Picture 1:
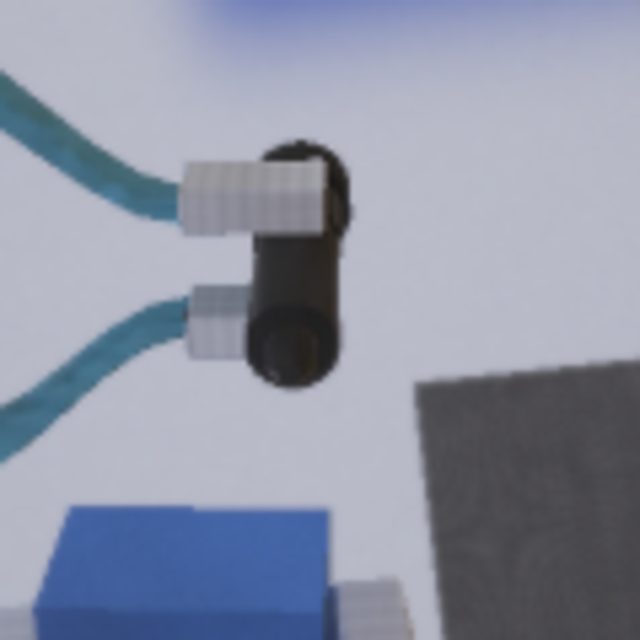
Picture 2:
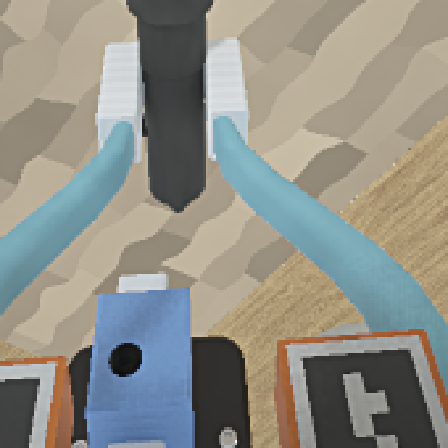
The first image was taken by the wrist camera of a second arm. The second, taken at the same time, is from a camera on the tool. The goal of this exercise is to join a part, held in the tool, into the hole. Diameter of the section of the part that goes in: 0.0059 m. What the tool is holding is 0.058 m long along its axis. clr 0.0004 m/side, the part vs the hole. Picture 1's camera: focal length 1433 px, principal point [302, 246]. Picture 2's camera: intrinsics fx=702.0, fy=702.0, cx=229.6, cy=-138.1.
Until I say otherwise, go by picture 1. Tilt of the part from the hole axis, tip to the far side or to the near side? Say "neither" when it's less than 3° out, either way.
neither

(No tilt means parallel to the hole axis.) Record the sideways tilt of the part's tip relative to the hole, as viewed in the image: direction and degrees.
Right, 2°

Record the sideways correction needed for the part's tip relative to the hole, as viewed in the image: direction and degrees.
Left, 2°

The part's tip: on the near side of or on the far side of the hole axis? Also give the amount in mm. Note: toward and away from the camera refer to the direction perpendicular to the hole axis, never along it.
12.6 mm to the near side

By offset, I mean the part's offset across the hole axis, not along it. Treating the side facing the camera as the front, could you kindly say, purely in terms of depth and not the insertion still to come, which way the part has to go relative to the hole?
Toward the back
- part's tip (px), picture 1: [290, 374]
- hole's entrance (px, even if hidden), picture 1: [172, 614]
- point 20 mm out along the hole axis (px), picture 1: [198, 497]
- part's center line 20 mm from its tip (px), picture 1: [294, 297]
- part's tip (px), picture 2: [178, 207]
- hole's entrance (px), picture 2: [125, 359]
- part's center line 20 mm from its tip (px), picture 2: [175, 128]
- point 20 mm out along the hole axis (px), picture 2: [120, 285]
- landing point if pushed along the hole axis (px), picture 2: [181, 308]
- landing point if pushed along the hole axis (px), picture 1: [272, 519]

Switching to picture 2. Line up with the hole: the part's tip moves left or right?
left

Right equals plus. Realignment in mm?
-11.6 mm

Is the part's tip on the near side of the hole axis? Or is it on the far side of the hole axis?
far side

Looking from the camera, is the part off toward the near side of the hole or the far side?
Far side
